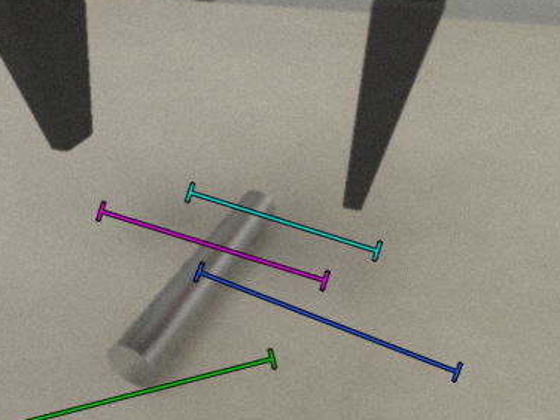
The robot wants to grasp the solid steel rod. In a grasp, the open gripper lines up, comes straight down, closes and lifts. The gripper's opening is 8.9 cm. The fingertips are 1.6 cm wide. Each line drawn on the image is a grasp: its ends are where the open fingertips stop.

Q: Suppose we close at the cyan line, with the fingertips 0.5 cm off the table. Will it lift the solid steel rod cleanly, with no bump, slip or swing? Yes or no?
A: Yes
